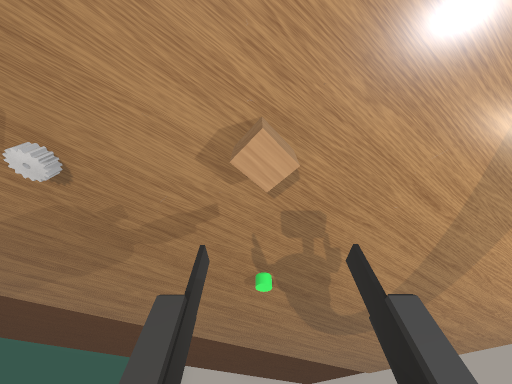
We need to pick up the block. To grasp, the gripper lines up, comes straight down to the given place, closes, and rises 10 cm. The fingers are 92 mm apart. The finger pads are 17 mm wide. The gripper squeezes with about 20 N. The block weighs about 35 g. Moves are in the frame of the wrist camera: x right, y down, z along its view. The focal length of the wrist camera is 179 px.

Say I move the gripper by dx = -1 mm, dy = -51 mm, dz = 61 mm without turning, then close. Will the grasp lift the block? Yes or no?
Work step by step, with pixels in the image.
Open fingertips: [222, 180] and [315, 179]
Their height above the table: 16 mm
Way in: clear.
The fingers overlap it by 19 mm from their tips.
They meet a corner or a slope.
That's too steep for friction to hold.
Answer: No

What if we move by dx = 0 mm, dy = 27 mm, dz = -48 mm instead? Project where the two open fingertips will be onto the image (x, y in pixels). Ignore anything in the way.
[174, 362] and [413, 363]

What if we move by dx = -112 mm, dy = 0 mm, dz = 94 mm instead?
[135, 225] and [212, 225]
